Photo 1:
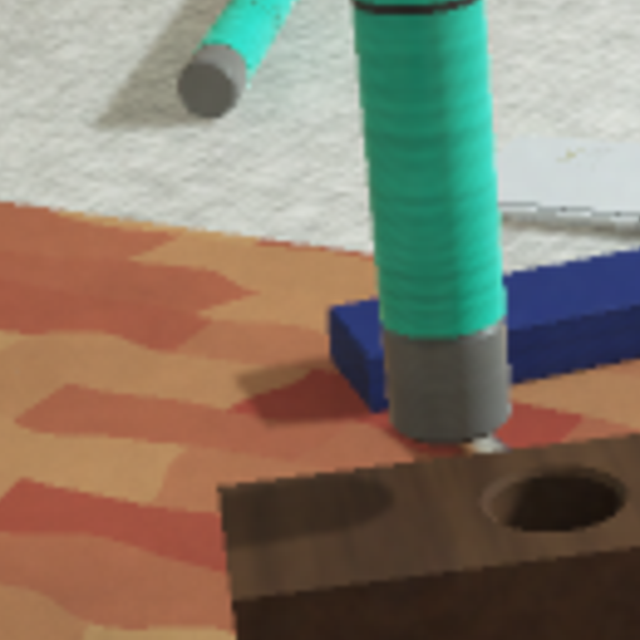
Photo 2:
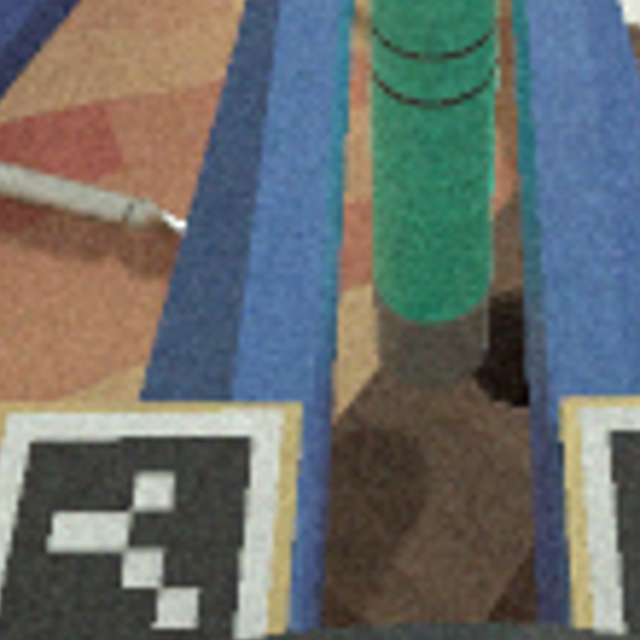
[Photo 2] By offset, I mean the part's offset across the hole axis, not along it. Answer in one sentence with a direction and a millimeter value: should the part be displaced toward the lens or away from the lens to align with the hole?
It should be displaced 4.7 mm away from the lens.

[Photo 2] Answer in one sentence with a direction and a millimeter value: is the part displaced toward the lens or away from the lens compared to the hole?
It is displaced 4.7 mm toward the lens.

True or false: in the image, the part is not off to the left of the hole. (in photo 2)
False

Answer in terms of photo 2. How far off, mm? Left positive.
11.1 mm

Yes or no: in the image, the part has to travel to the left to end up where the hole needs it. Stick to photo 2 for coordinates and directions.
No
